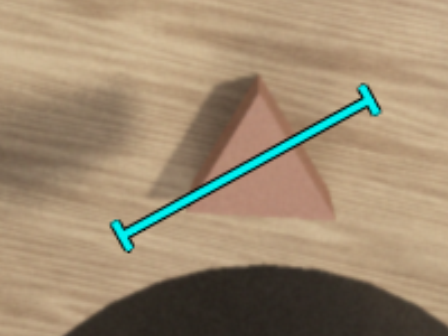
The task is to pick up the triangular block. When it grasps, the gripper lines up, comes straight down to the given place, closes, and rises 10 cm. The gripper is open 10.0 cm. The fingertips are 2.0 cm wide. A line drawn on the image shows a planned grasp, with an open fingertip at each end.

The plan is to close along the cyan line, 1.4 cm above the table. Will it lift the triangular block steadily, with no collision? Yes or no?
Yes
